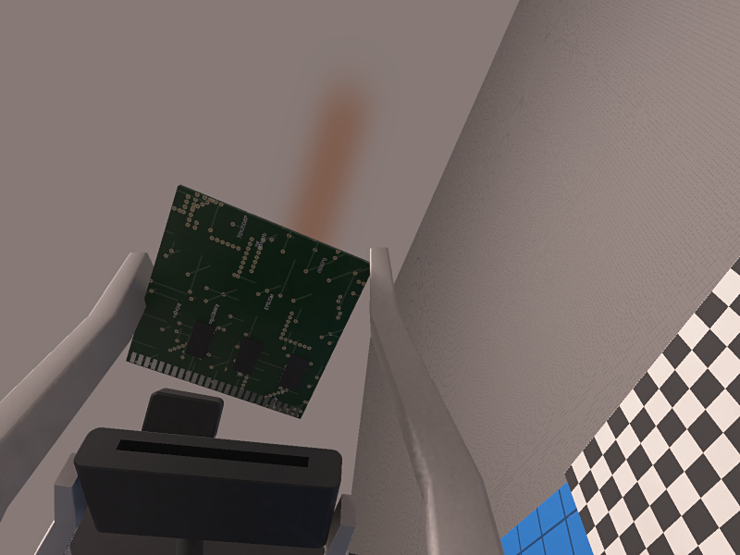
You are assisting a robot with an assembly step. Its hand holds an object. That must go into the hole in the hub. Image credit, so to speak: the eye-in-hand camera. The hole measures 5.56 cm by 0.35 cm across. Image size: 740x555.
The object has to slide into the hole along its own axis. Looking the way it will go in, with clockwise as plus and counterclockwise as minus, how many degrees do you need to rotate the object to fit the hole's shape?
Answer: -2°
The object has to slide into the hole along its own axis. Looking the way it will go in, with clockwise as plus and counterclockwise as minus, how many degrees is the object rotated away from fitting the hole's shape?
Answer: +2°
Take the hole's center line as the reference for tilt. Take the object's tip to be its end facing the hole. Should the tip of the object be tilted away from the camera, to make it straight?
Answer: Yes
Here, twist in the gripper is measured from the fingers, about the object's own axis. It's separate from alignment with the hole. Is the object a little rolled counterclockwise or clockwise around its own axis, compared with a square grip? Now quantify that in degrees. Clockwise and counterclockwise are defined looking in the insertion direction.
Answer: counterclockwise, 3 degrees
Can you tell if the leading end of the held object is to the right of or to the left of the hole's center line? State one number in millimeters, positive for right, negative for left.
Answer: 1.1
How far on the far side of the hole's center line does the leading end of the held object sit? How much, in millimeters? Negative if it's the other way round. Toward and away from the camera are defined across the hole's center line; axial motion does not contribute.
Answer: 11.9
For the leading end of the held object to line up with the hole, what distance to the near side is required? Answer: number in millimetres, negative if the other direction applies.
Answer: 11.9
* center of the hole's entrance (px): [215, 453]
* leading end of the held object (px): [216, 389]
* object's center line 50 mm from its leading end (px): [273, 245]
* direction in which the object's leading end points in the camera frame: [-0.41, 0.85, 0.34]
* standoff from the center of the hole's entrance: 14.4 mm
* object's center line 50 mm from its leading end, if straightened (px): [212, 251]
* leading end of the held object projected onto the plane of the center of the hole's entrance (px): [217, 420]
